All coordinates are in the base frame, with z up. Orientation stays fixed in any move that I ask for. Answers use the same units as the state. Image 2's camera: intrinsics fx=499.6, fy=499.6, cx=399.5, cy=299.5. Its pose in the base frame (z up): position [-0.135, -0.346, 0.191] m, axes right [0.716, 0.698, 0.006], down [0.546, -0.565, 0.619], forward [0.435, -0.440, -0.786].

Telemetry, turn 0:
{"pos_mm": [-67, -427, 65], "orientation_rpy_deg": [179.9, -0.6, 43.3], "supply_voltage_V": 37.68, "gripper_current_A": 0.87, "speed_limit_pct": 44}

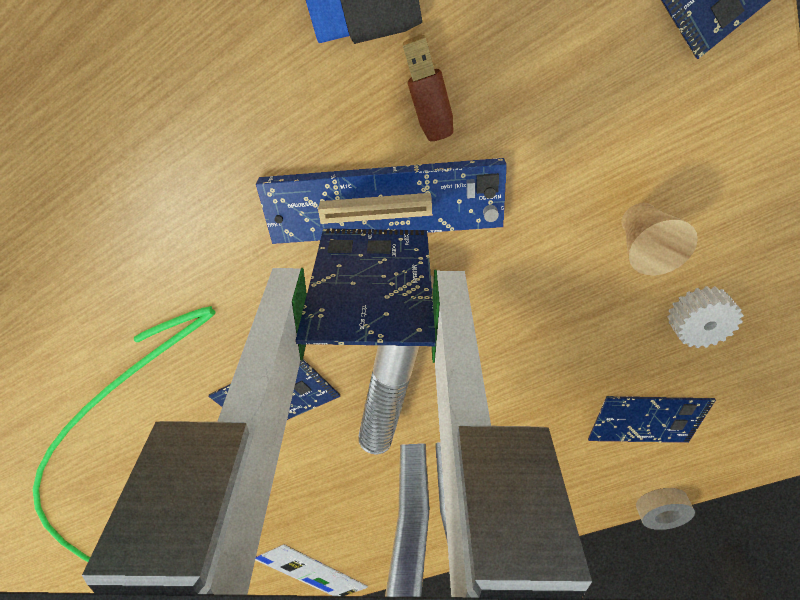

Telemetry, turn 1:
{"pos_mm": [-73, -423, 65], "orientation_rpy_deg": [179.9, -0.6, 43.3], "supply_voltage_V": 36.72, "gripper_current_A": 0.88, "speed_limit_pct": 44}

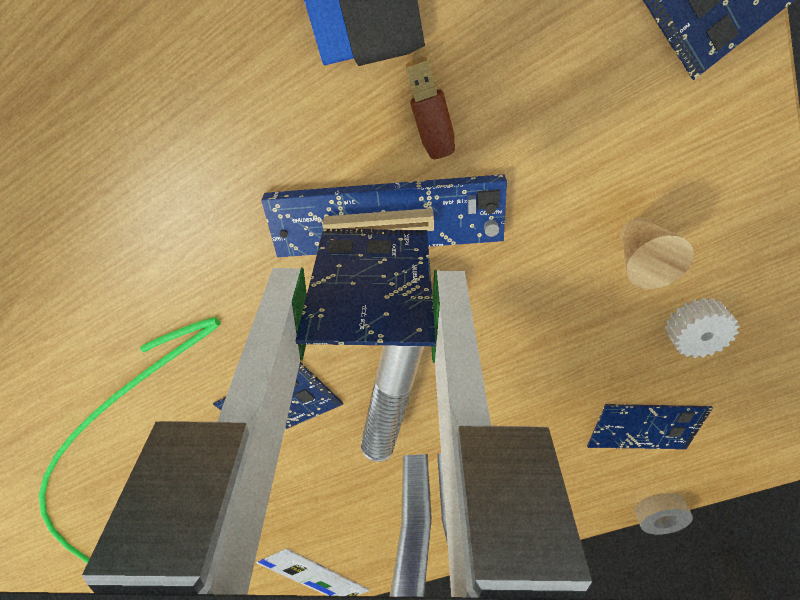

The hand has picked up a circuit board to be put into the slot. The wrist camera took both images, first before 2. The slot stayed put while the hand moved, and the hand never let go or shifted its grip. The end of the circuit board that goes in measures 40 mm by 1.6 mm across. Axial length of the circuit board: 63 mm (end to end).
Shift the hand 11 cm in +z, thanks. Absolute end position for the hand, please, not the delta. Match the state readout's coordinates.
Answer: [-73, -423, 175]
